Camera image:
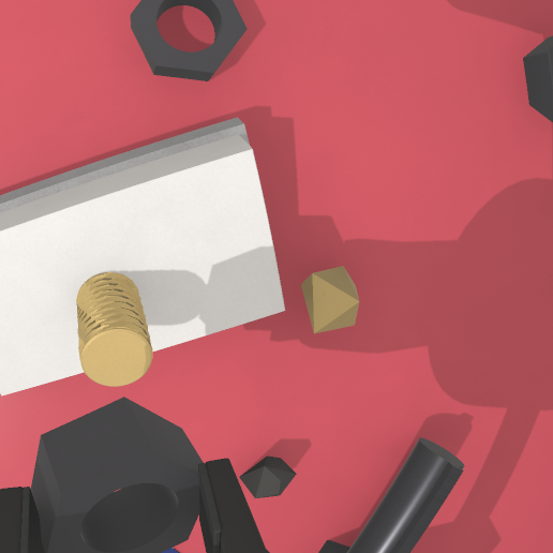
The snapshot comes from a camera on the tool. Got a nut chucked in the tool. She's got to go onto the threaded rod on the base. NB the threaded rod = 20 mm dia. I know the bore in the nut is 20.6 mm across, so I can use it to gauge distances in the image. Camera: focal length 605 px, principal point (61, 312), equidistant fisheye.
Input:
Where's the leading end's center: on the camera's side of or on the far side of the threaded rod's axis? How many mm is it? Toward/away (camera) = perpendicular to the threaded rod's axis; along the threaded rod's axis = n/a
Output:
0.2 mm to the far side
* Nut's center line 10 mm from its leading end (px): (119, 495)
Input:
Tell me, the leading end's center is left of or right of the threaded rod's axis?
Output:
Left
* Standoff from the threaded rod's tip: 36.2 mm
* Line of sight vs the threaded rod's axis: 38°
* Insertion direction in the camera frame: [-0.01, -0.54, 0.84]
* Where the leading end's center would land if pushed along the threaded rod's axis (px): (96, 363)
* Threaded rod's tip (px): (116, 360)
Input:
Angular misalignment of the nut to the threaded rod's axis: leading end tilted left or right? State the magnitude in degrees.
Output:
14° left
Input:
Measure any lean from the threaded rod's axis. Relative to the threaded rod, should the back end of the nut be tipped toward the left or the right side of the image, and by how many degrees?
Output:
Toward the left side, 14 degrees
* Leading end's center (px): (105, 463)
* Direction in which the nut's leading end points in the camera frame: [-0.24, -0.48, 0.84]
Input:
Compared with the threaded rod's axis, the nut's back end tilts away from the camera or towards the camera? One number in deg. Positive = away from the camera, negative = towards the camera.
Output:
-1
